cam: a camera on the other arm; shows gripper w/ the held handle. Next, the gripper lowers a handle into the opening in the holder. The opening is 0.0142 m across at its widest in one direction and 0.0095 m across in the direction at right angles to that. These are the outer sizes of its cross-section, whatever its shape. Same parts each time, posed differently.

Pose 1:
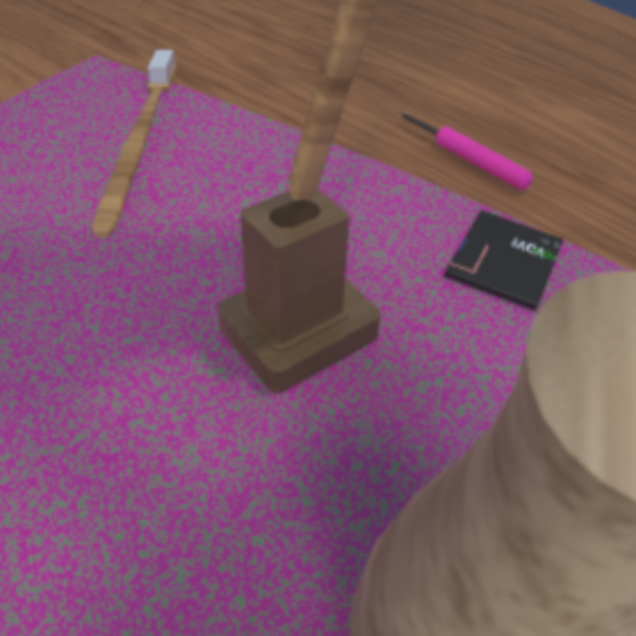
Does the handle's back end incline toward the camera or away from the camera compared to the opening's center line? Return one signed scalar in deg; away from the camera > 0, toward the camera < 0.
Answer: 10

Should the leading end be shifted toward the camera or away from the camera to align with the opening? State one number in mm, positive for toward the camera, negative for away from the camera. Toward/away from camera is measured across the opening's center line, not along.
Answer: 1

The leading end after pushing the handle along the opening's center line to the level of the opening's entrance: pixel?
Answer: (299, 210)

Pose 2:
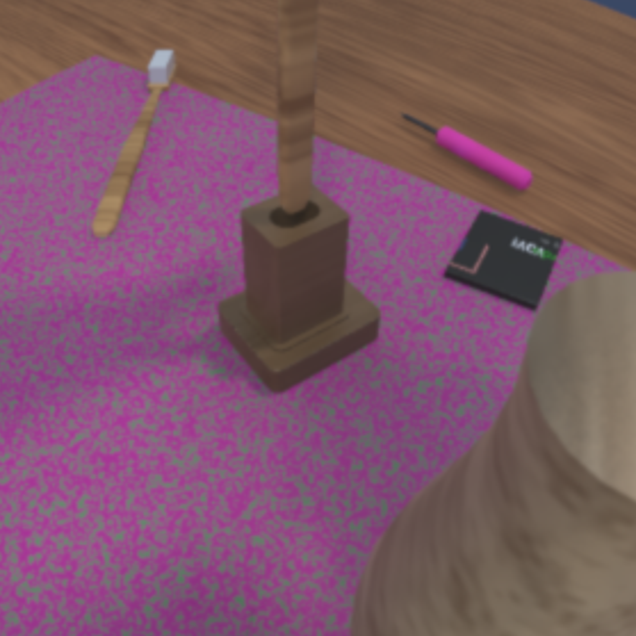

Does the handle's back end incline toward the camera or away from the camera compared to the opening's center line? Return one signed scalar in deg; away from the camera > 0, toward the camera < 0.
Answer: 0

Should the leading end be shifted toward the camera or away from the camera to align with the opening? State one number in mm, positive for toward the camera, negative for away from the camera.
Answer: 0

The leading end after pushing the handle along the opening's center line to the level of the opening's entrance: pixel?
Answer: (294, 213)

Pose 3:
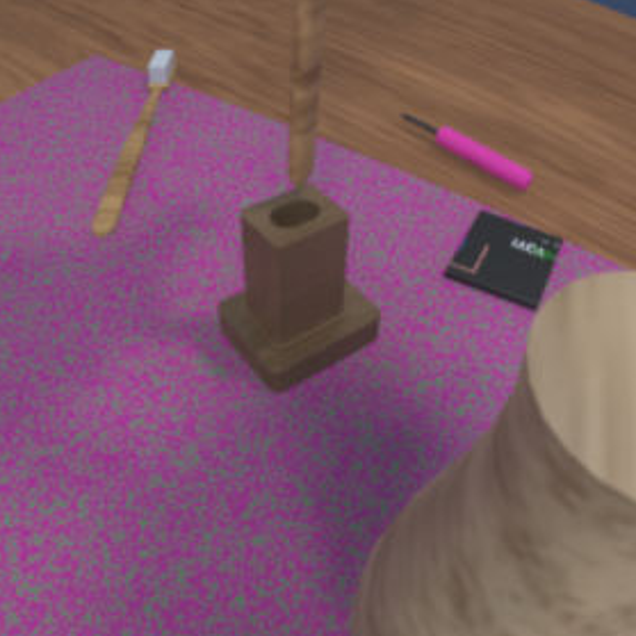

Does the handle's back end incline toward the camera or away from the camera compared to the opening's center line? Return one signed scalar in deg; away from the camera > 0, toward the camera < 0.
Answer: 2

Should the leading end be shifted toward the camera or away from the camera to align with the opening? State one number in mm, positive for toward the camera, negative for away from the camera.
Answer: 7

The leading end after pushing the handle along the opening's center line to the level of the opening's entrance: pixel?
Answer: (300, 197)

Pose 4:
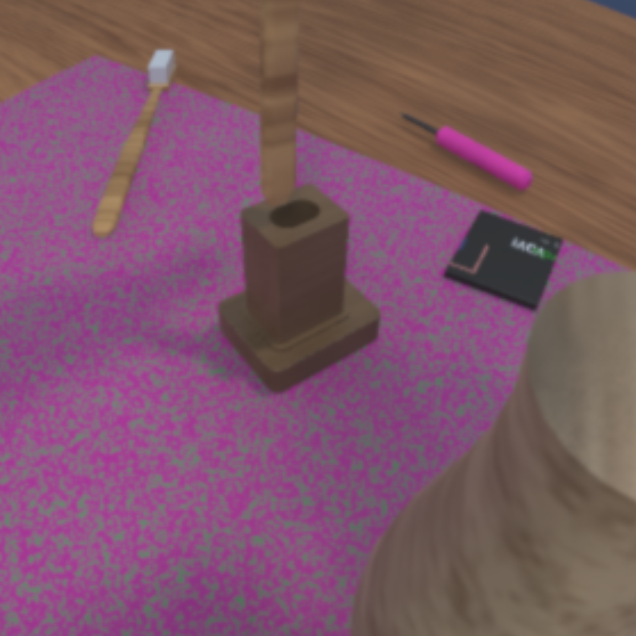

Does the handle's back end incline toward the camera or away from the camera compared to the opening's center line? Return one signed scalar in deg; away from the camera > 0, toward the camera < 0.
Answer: 9

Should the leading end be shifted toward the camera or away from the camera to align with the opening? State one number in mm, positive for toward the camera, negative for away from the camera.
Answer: -3

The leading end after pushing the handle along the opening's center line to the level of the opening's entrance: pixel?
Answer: (278, 220)

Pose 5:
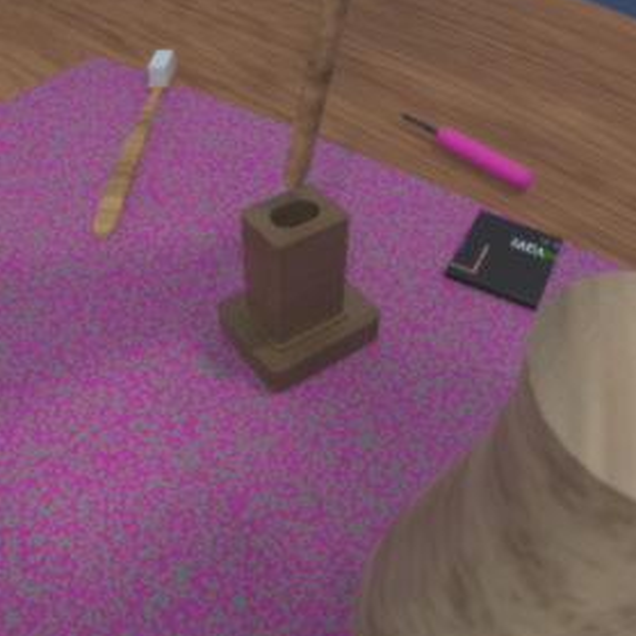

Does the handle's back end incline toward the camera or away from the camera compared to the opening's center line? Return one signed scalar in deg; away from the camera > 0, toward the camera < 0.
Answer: 7

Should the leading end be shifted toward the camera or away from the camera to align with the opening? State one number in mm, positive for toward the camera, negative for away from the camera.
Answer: 5

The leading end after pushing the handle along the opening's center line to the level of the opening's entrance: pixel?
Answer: (293, 201)

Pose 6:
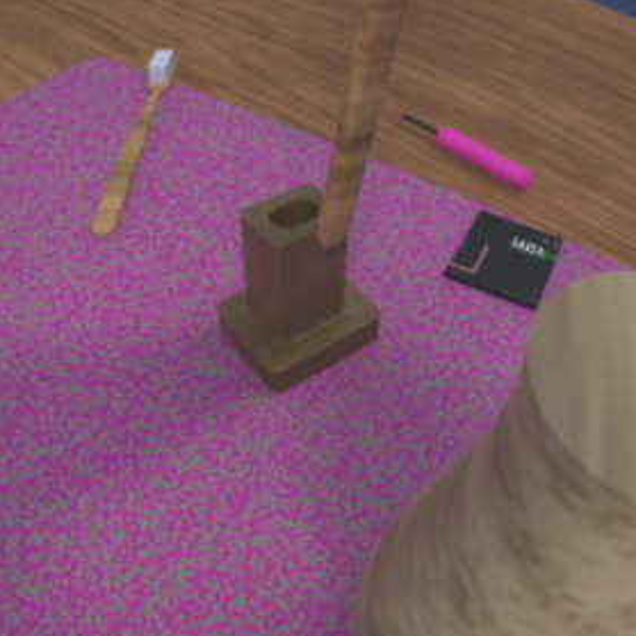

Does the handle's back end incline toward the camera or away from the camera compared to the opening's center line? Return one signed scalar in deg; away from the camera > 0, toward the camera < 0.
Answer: -3

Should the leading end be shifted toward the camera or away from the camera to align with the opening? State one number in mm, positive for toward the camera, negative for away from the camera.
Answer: -12

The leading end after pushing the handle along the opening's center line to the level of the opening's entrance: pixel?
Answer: (330, 243)

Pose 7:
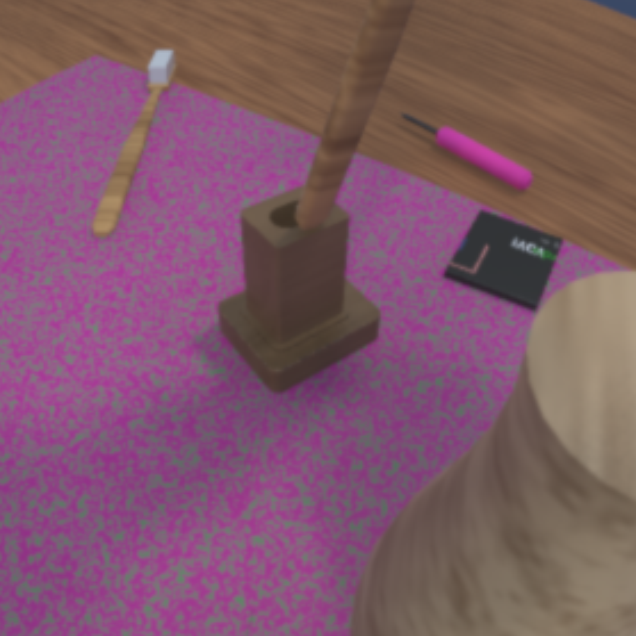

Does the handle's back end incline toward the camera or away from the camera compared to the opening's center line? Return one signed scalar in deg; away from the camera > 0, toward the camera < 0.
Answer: -13

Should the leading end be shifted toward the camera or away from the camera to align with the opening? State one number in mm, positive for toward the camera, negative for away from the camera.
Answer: -5

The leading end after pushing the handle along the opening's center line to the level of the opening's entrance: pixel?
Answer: (309, 226)

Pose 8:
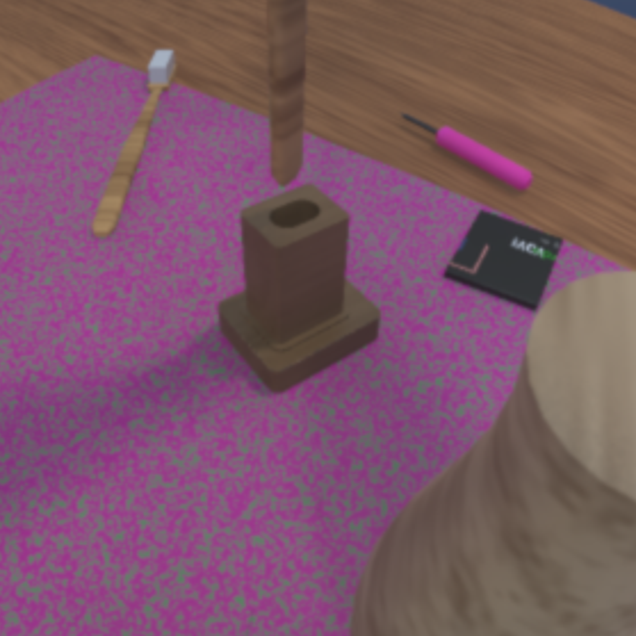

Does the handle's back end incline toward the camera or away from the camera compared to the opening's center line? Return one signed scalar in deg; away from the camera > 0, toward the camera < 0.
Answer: -9

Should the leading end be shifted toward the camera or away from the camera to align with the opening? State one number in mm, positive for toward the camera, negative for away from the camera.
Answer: 0

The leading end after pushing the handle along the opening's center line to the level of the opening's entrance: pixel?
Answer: (287, 214)
